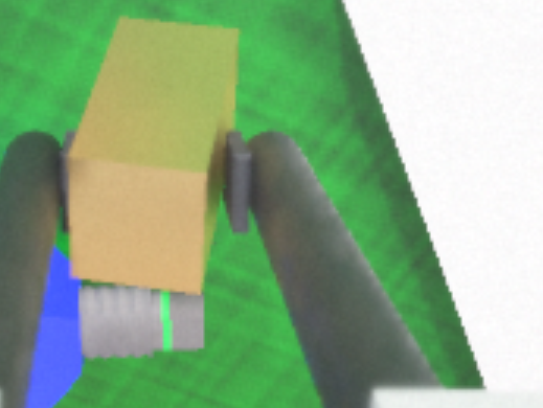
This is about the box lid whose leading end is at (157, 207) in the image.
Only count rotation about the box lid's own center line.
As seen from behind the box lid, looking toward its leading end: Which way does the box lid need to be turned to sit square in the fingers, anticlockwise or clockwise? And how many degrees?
Anticlockwise, 11 deg
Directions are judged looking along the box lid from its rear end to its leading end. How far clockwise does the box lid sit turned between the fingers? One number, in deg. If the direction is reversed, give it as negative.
11
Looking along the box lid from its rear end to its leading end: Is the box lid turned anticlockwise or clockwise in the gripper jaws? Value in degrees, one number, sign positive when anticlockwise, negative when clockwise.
-11
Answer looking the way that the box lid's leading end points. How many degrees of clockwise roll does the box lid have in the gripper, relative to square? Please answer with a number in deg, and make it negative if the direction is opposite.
11
